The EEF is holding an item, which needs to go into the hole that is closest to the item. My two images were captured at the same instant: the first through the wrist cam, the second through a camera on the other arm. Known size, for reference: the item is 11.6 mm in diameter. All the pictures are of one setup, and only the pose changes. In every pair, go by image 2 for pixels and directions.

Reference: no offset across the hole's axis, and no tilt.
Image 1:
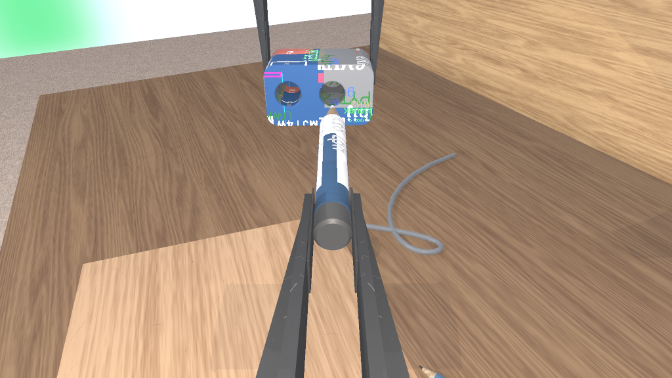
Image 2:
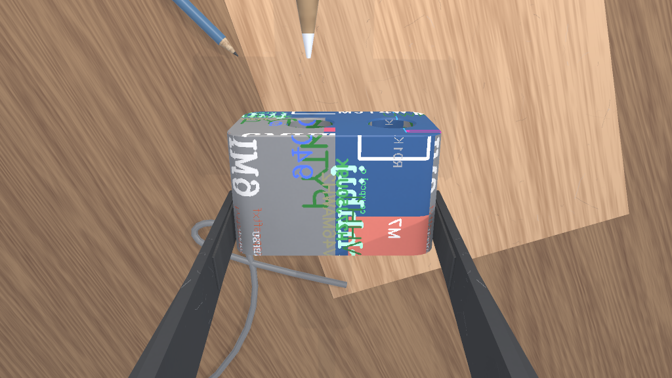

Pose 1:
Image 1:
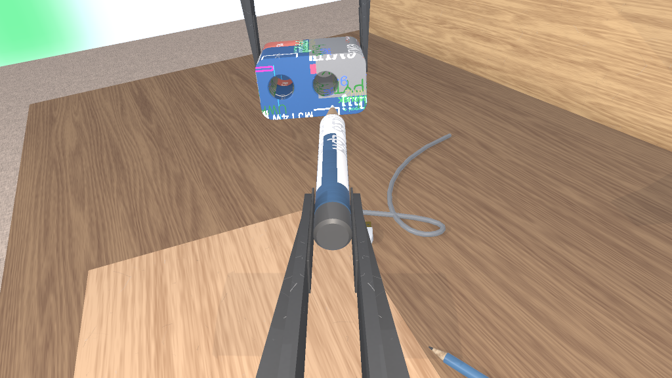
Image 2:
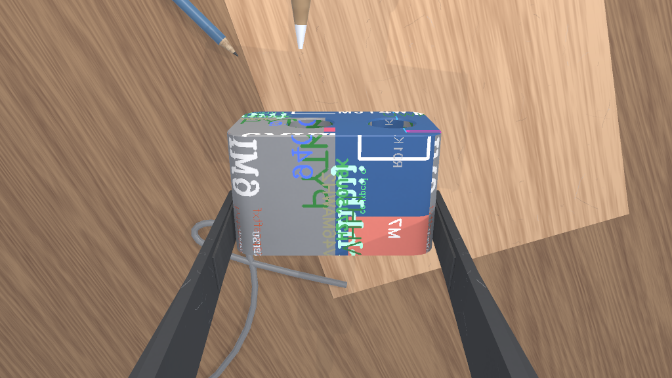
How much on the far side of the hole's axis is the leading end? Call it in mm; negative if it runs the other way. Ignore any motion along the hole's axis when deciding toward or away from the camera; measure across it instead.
4.6

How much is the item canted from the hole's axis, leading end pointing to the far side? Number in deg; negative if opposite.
2

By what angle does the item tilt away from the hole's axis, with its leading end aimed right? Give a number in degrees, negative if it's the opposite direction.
-2

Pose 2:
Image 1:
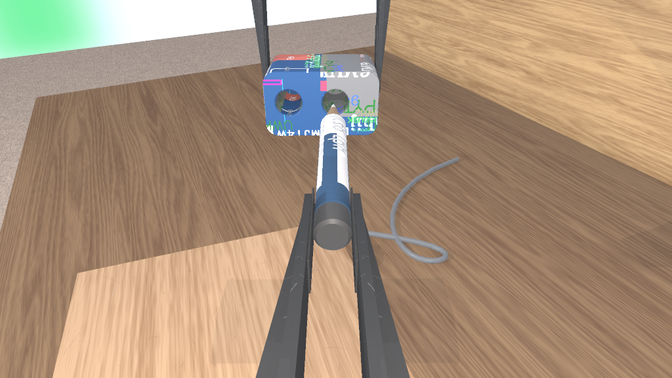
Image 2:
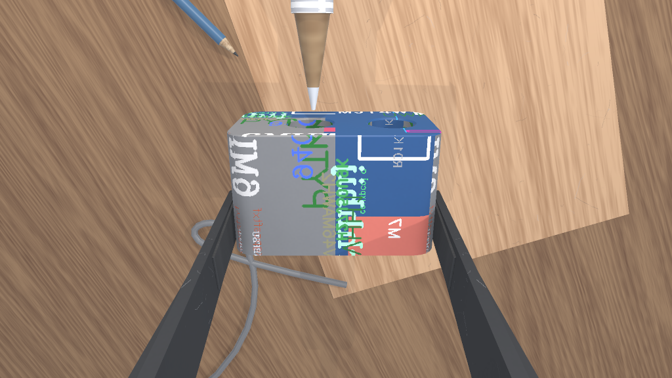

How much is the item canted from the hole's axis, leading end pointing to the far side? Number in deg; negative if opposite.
0

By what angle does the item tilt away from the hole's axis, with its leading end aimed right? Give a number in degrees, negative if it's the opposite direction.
0

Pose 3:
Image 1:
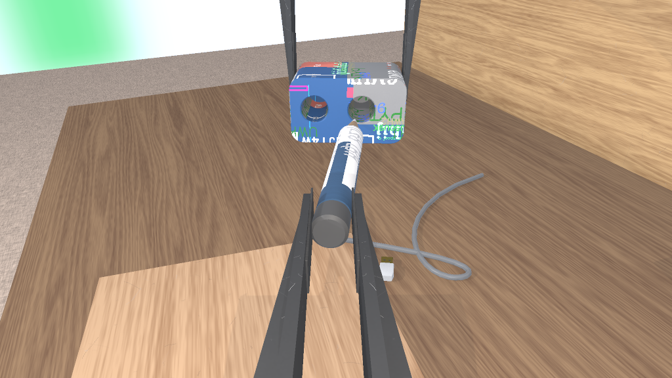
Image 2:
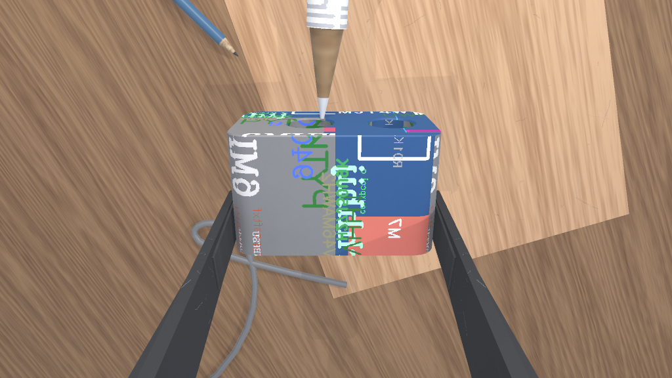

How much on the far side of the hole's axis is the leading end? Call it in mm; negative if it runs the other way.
5.2

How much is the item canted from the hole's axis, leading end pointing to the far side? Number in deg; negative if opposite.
3

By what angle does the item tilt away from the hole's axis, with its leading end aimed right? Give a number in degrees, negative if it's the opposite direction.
-3

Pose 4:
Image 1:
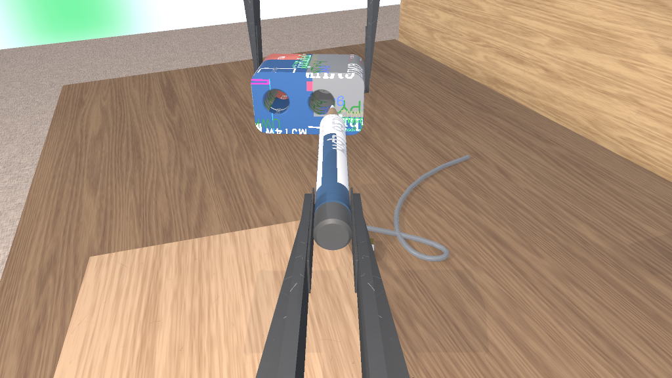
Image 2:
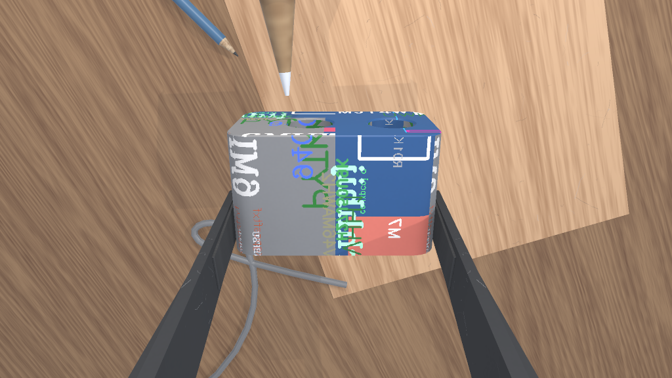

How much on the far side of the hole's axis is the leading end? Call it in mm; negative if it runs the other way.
-1.0

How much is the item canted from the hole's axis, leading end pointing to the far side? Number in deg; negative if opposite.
1

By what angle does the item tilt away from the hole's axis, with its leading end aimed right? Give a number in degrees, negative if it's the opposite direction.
4
